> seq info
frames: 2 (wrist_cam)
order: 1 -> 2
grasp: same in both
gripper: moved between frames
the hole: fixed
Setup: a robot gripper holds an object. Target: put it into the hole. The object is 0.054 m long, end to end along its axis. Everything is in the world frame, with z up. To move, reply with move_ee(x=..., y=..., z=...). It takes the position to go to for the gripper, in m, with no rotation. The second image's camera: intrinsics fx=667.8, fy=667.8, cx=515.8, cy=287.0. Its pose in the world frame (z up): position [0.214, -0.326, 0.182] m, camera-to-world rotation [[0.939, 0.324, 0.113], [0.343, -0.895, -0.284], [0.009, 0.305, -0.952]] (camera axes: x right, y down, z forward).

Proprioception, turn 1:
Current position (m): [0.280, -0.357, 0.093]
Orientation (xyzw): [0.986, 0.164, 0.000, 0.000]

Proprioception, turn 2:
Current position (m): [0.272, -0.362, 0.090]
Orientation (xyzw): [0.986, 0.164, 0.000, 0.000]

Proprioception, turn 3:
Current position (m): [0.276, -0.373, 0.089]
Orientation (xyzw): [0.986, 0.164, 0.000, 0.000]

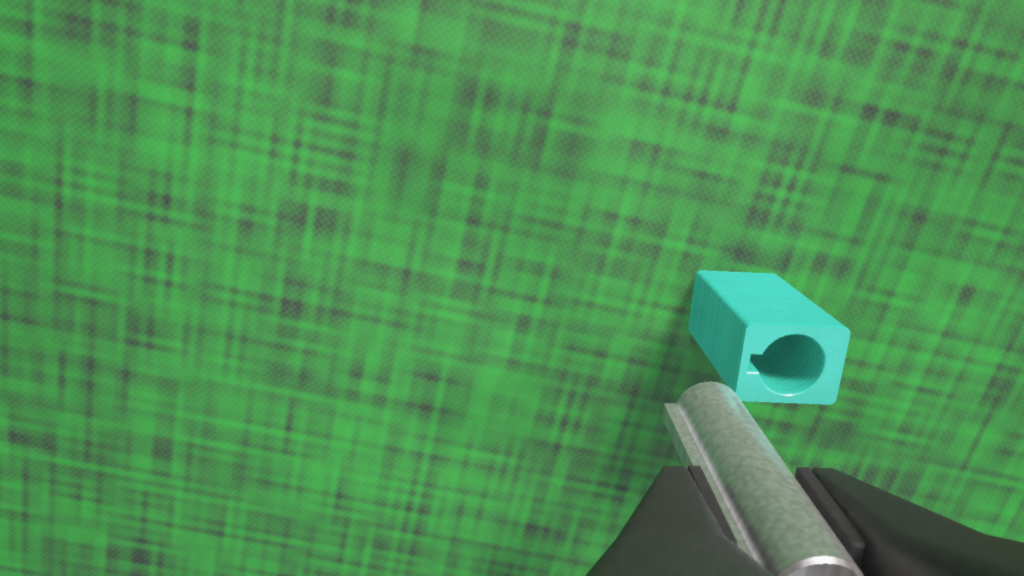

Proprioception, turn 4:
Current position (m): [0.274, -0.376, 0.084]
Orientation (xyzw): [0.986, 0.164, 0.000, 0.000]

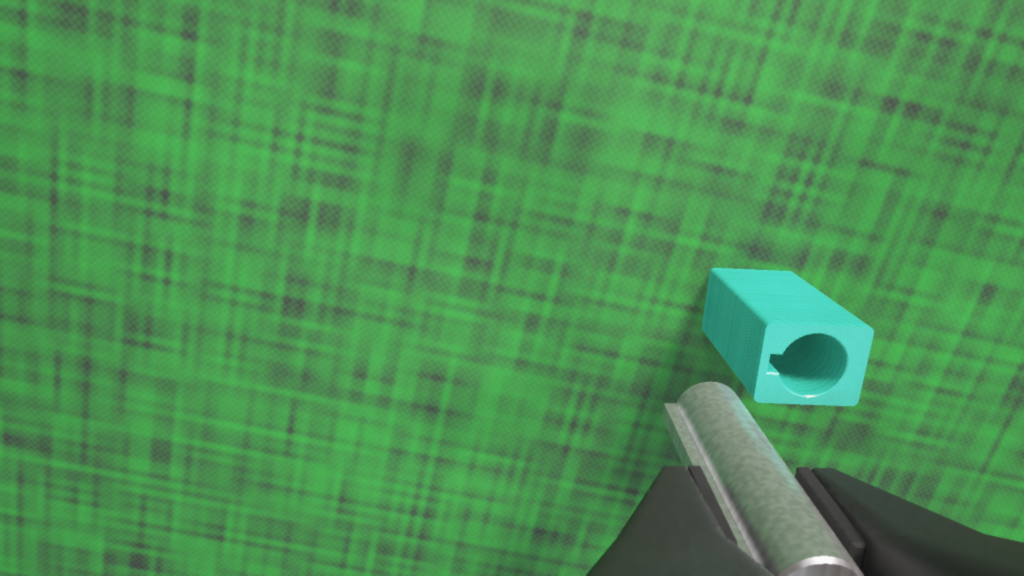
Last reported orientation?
[0.986, 0.164, 0.000, 0.000]

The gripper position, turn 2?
[0.272, -0.362, 0.090]
